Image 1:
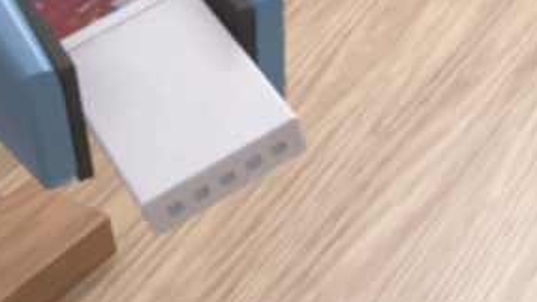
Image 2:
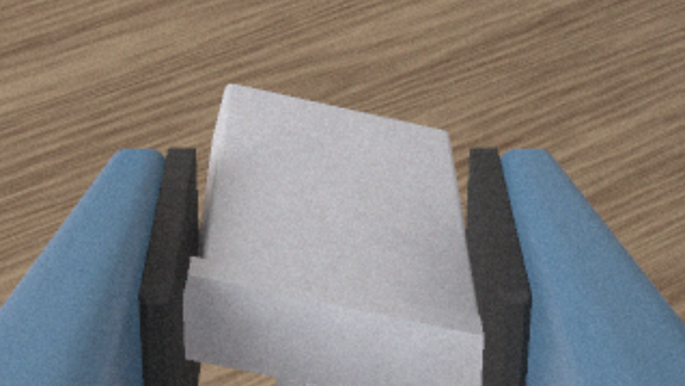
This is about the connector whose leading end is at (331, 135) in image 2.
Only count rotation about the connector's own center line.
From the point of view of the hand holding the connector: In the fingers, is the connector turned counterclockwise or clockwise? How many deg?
Clockwise, 14°
